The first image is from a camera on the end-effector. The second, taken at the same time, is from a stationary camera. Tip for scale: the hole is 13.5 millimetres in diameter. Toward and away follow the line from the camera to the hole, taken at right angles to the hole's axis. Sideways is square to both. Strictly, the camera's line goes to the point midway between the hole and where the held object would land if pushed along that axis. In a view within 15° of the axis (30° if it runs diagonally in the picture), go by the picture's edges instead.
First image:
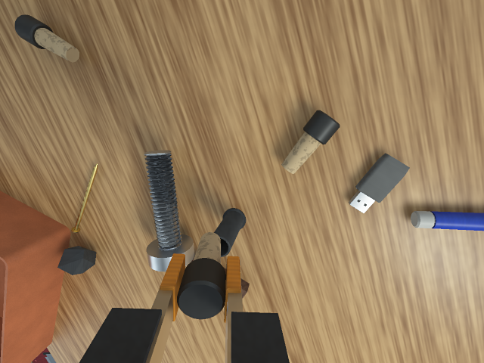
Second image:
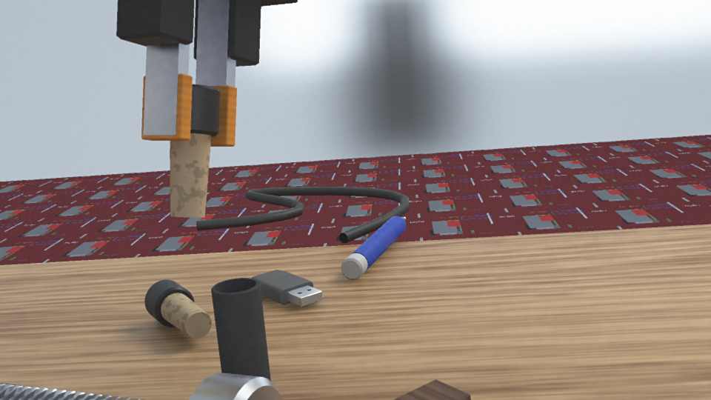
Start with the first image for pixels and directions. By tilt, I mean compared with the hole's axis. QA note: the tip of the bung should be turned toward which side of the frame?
Right
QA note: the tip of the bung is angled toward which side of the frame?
Left
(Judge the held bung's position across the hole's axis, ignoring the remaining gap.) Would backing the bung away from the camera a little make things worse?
No
